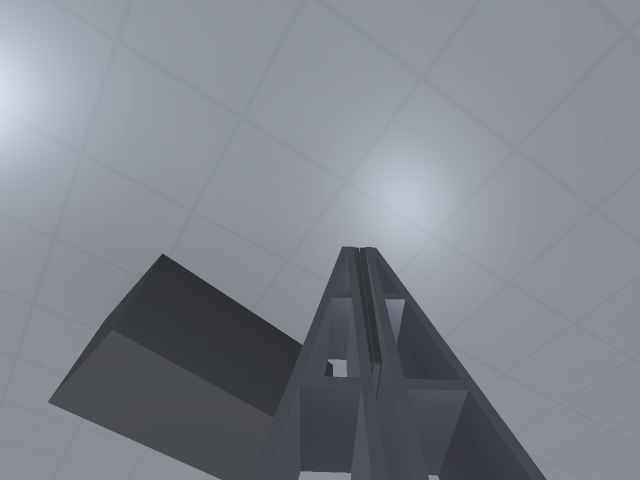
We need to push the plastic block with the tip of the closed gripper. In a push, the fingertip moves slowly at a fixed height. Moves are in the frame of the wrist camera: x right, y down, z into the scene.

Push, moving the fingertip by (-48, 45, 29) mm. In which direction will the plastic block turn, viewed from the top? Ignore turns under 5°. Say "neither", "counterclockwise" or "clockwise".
neither

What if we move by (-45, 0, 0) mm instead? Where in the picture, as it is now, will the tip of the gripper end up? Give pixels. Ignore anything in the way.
(191, 267)

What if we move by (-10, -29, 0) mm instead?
(319, 160)
